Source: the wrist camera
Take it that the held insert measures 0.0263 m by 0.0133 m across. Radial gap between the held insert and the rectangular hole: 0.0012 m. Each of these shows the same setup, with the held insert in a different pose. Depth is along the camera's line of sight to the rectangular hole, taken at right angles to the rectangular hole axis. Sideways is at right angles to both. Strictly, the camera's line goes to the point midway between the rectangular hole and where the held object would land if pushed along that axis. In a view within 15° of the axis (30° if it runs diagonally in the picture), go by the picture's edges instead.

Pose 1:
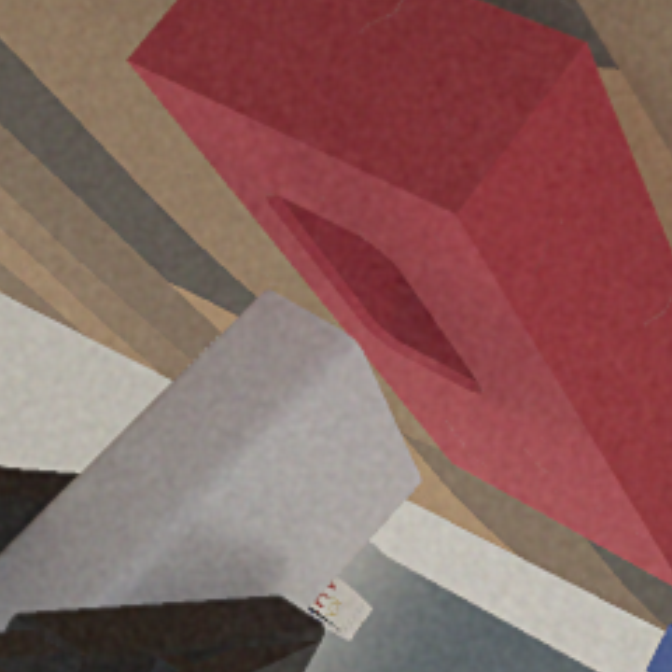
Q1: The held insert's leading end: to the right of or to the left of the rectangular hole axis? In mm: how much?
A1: 2.9 mm right
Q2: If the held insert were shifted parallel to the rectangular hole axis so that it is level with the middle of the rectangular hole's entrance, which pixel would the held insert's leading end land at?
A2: (403, 316)
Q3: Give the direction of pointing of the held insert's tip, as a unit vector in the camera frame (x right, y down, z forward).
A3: [0.59, -0.73, 0.35]

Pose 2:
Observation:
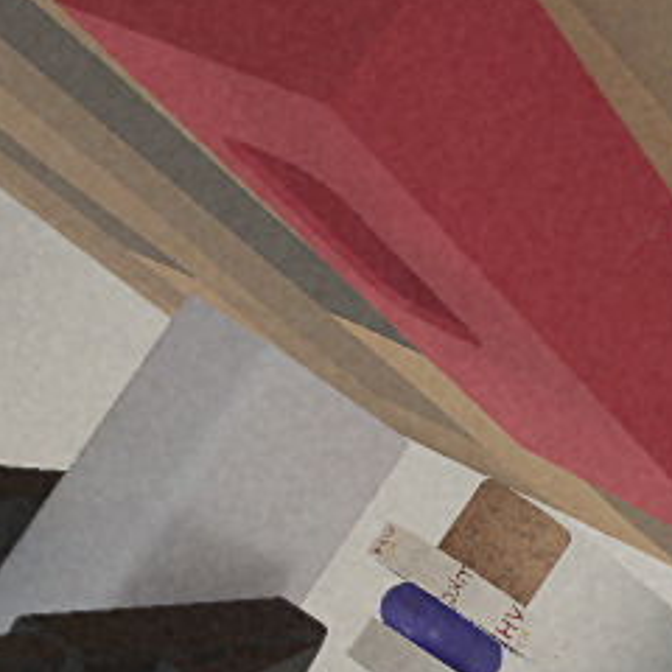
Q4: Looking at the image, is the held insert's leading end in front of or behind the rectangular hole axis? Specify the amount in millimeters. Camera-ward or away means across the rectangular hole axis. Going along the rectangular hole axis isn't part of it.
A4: 1.8 mm behind
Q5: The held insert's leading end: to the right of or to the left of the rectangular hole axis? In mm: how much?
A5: 3.0 mm right
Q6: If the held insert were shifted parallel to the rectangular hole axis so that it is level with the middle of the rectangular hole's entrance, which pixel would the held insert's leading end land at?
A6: (381, 268)
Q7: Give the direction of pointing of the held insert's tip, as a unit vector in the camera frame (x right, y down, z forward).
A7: [0.55, -0.83, 0.05]

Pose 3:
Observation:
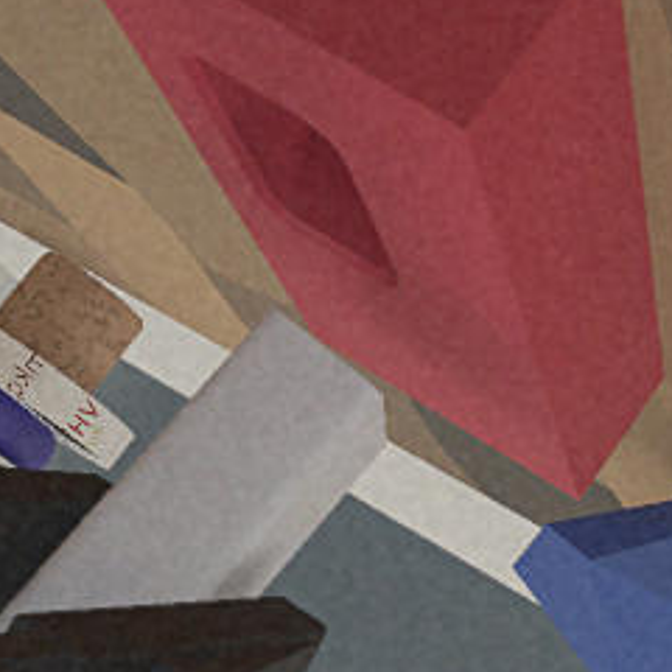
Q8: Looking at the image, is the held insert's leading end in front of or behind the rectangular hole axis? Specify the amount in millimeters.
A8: 14.1 mm behind
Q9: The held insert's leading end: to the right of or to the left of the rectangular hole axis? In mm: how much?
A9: 13.8 mm right
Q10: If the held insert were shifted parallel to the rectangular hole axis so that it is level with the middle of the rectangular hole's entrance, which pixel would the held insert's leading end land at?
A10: (393, 301)
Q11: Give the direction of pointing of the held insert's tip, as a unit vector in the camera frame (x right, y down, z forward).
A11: [0.60, -0.77, 0.20]

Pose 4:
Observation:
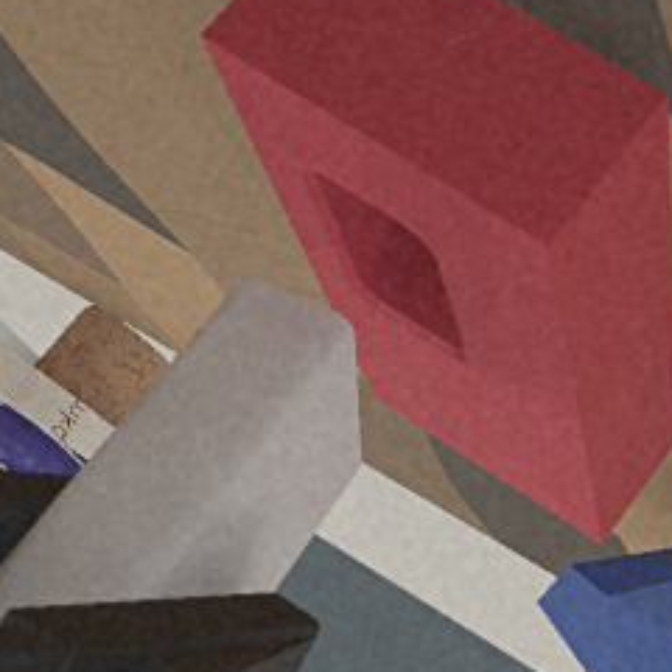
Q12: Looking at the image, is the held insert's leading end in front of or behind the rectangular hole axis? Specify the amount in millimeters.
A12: 0.8 mm in front
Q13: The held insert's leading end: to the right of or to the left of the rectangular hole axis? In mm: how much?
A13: 0.1 mm right
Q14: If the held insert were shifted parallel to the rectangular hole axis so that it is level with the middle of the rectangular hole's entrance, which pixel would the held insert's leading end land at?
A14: (391, 270)
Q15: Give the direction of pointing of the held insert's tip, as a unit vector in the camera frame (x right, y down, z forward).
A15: [0.39, -0.74, 0.55]

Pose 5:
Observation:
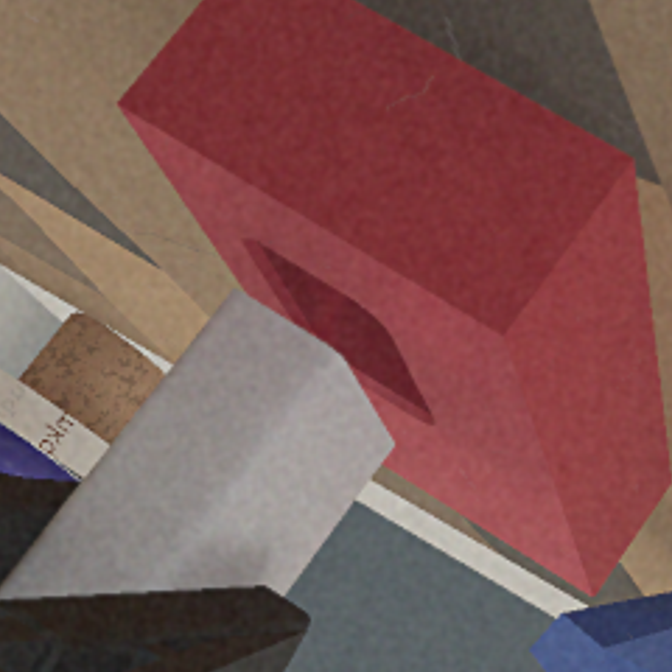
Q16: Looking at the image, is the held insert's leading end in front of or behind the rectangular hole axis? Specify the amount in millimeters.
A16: 0.0 mm
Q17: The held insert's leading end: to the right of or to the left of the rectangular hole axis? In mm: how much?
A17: 0.0 mm
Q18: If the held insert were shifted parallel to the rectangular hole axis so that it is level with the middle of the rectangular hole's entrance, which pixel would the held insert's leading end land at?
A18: (344, 338)
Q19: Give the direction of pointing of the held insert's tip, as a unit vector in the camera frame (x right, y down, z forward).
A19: [0.55, -0.81, 0.21]
